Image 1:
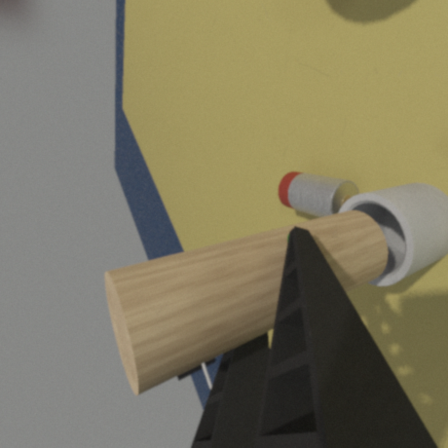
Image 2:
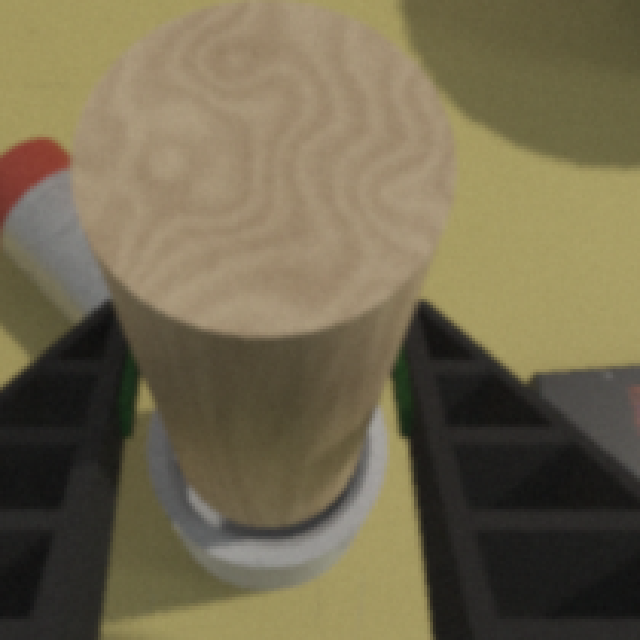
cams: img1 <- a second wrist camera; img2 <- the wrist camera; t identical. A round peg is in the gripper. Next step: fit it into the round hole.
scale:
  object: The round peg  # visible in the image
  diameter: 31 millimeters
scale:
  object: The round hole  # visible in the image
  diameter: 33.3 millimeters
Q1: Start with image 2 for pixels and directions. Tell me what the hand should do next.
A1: It's lined up and straight, so guide it straight in.
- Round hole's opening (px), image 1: (369, 240)
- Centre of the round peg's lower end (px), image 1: (356, 245)
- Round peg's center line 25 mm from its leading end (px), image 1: (313, 261)
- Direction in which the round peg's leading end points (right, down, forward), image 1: [0.78, -0.17, 0.61]
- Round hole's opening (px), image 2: (267, 443)
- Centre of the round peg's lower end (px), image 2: (267, 432)
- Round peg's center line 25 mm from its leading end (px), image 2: (266, 389)
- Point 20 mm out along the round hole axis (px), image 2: (267, 413)
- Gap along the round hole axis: 9.4 mm
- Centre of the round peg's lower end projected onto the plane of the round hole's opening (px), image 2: (267, 445)
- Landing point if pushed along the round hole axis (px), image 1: (370, 240)
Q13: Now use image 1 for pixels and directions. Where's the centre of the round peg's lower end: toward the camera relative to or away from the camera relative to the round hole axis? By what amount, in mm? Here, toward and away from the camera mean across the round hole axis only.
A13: 0.1 mm toward
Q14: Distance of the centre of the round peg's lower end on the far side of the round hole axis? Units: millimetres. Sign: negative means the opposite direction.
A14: -0.1
